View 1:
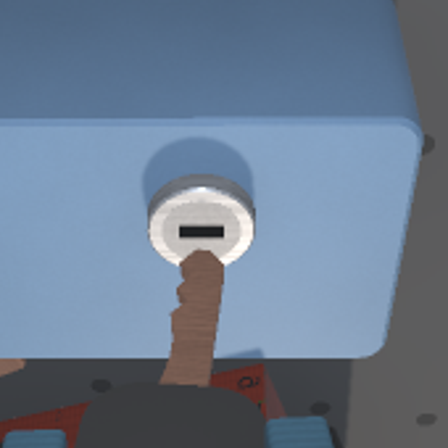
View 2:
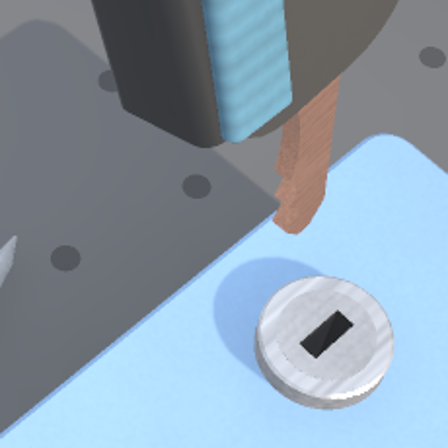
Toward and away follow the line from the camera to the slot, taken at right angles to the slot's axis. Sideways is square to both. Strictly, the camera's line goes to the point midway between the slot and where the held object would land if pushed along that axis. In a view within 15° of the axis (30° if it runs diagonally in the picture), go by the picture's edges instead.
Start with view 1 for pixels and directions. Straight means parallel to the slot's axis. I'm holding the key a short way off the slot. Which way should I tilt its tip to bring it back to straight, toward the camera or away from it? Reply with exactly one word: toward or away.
toward

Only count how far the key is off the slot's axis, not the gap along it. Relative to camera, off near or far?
Near

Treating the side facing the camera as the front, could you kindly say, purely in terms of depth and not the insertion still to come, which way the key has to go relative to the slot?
Toward the back

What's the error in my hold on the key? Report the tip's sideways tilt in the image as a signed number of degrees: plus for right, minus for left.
6°

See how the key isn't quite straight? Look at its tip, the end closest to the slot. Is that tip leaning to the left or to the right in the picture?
Right

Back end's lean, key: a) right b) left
b
